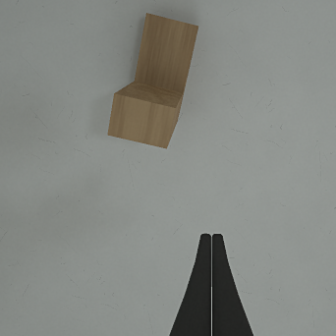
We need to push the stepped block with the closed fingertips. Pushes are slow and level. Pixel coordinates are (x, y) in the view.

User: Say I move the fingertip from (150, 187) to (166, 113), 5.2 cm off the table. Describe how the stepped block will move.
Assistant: It slides, and turns counterclockwise by about 20° (seen from above).
